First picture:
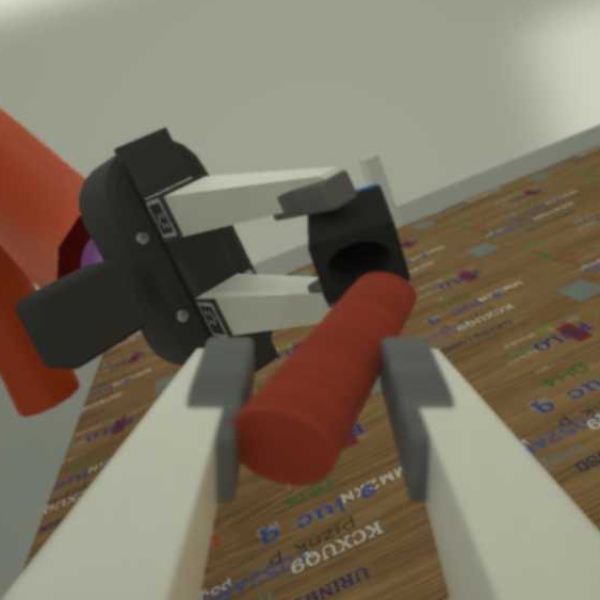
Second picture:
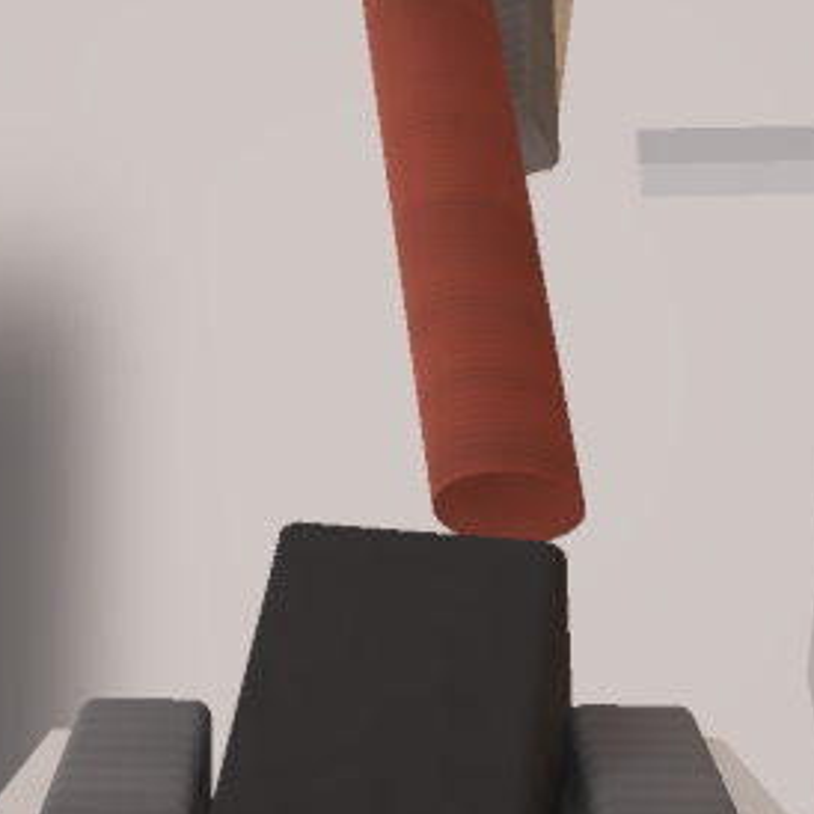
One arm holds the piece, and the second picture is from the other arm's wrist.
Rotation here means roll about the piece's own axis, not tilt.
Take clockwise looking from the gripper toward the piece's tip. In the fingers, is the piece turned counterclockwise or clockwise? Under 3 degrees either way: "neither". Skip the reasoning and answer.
Clockwise
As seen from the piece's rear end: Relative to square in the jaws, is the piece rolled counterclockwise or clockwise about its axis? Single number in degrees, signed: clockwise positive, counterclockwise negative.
+8
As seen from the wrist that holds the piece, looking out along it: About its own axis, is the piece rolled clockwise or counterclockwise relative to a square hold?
Clockwise
